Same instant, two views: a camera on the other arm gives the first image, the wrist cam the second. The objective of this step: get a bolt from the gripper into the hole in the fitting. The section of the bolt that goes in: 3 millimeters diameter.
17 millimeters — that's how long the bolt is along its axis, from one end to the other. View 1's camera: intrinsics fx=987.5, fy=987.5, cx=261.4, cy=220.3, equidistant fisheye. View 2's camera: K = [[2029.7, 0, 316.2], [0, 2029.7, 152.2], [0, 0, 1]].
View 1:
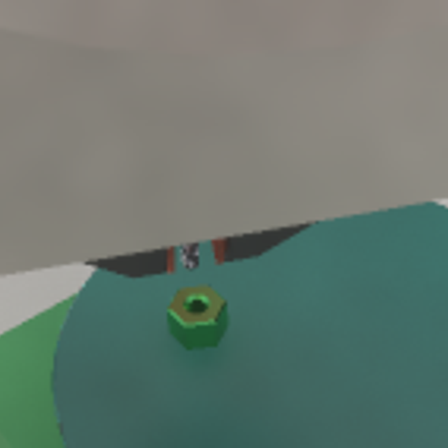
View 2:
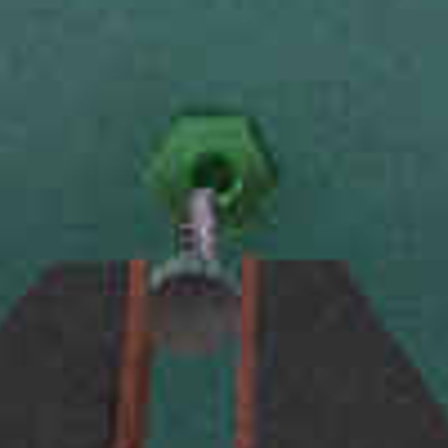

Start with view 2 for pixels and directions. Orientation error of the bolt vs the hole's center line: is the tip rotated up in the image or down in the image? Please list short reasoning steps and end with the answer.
Tip at [203, 205]
10 mm back along its center line: [197, 266]
If it were straight, that would be at [199, 228]
The difference has a component of 38.6 px down in the image
At about 13.38 px/mm, that's 38.6 / 13.38 = 2.9 mm
Its tail end leans asin(2.9 / 10) = 17° that way, so its tip points up in the image
Final answer: Up
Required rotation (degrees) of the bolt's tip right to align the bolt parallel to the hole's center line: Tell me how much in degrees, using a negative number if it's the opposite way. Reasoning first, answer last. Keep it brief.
Tip at [203, 205]
10 mm back along its center line: [197, 266]
If it were straight, that would be at [199, 228]
The difference has a component of 3.0 px left
At about 13.63 px/mm, that's 3.0 / 13.63 = 0.2 mm
Its tail end leans asin(0.2 / 10) = 1° that way, so its tip points right
Final answer: -1
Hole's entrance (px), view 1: [196, 304]
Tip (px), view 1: [190, 263]
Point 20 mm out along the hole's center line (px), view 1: [190, 223]
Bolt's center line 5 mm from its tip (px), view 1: [189, 248]
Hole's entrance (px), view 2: [213, 177]
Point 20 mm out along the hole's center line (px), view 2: [207, 220]
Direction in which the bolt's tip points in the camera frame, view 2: [0.00, -0.43, 0.91]
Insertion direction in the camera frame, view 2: [-0.03, -0.15, 0.99]
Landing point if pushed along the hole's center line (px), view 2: [206, 182]
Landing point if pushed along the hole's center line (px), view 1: [194, 306]
